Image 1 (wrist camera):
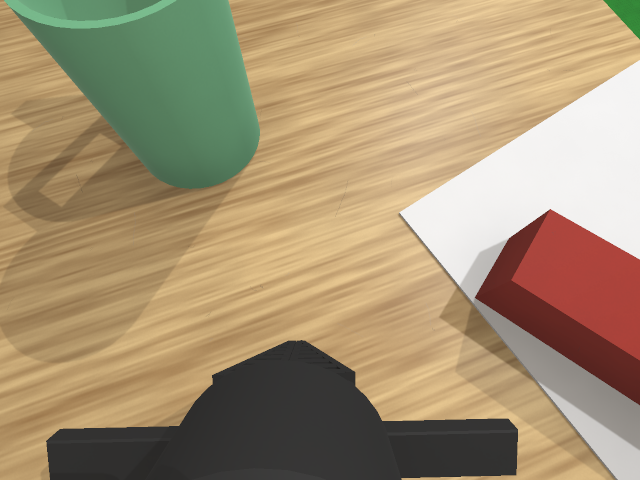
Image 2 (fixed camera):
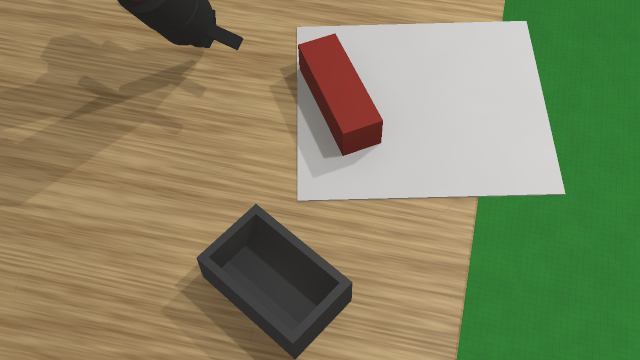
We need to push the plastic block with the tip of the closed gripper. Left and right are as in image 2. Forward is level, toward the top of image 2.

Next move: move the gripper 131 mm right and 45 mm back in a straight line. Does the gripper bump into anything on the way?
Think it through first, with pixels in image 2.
Path of the gripper's tip: [210, 39] to [332, 70]
Height above the table: 22 mm to 22 mm
After 95 mm, a finger hits the plastic block at [300, 54].
Answer: Yes.
